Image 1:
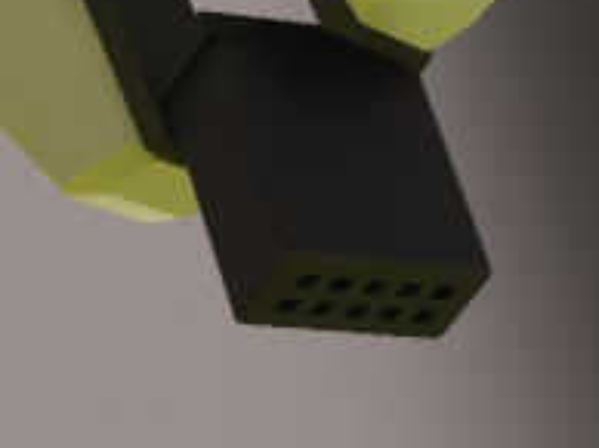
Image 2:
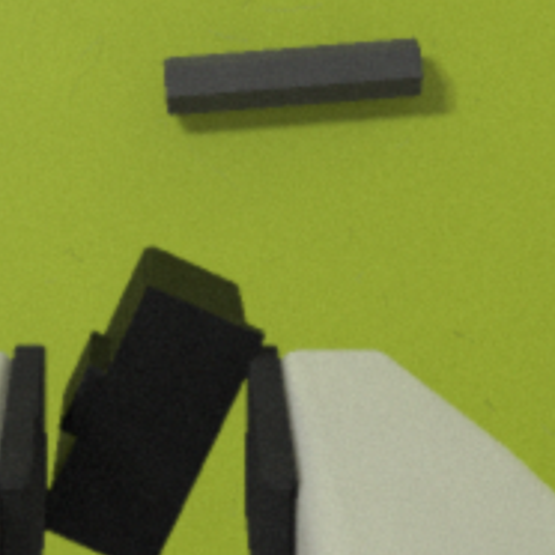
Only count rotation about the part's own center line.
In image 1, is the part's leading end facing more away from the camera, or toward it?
toward

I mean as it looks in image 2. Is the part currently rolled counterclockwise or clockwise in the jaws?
clockwise

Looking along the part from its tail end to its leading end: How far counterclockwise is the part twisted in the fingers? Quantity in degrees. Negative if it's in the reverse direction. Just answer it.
-25
